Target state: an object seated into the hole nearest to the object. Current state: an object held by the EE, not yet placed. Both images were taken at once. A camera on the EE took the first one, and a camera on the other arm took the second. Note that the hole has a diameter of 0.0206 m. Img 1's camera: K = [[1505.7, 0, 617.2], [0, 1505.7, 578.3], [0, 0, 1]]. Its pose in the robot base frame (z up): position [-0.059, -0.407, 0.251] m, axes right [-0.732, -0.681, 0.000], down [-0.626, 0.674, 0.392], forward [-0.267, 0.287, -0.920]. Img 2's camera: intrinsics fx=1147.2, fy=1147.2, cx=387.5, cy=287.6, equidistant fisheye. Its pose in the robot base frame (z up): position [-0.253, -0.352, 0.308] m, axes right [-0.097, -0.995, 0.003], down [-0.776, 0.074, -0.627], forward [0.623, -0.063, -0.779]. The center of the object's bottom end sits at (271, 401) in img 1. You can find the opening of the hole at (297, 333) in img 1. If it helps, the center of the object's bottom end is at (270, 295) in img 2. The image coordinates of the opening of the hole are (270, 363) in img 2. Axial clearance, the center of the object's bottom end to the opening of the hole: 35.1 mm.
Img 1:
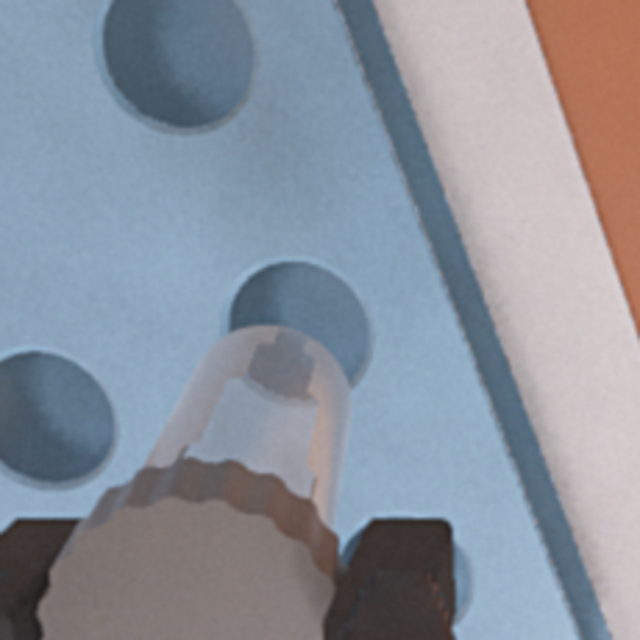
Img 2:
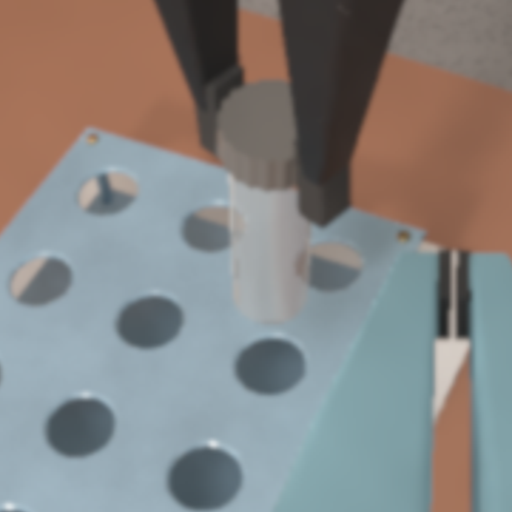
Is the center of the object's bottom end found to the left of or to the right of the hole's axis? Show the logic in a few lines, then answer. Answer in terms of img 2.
Leading end at (270, 295), hole at (270, 363)
Gap along the axis ≈ 35.1 mm
Pushed straight in, it lands at (279, 370)
Its miss has a component of 8.1 px to the right
Scale that way ≈ 3.45 px/mm
Offset = 8.1 / 3.45 = 2.3 mm
=> Right
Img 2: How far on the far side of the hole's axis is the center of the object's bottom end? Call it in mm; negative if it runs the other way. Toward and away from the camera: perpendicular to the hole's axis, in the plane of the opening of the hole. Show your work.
Img 2: leading end at (270, 295), hole at (270, 363)
Img 1: leading end at (271, 401), hole at (297, 333)
Let g be the gap along the axis, d the offset away from img 2's camera, and s the offset to the right in img 2
s ≈ 2.3 mm
In img 2 it looks 18.0 mm out along the axis: 0.58 g + 0.82 d = 18.0
In img 1 it looks 2.8 mm across the axis (right is positive): -1.0 d - 0.04 s = 2.8
Solving: g = 35.1 mm, d = -2.9 mm
=> -2.9
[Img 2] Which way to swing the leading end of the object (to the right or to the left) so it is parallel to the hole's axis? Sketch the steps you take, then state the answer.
Leading end at (270, 295)
50 mm back along its center line: (272, 173)
If it were straight, that would be at (254, 160)
The difference has a component of 16.1 px to the right
At about 4.34 px/mm, that's 16.1 / 4.34 = 3.7 mm
Its back end leans asin(3.7 / 50) = 4° that way, so its leading end points to the left
=> Right
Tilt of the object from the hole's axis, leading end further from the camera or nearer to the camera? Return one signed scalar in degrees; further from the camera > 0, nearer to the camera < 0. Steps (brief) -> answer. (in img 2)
If it were straight, the object would be seen about 39° from end-on
It's seen about 34° from end-on
Its back end leans 39 - 34 = 5° nearer to the camera, so its leading end points further from the camera
=> 5
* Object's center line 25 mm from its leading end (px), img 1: (250, 467)
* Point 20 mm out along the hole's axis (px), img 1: (267, 369)
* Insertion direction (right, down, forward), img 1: [0.00, -0.39, 0.92]
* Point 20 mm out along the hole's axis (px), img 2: (265, 322)
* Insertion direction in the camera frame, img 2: [0.00, 0.63, 0.78]
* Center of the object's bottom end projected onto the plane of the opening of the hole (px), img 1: (323, 333)
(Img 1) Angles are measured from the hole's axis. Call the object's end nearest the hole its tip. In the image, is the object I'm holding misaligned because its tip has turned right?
No
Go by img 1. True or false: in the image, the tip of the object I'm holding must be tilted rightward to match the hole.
True
